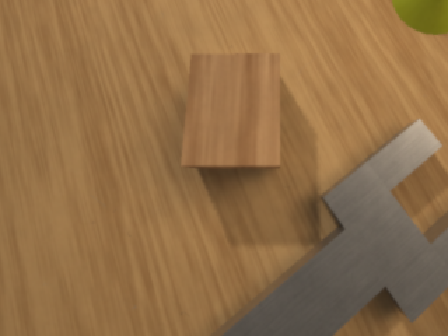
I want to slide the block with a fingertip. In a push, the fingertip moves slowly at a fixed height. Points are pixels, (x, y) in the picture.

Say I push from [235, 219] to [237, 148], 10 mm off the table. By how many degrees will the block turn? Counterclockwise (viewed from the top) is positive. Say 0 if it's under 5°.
0
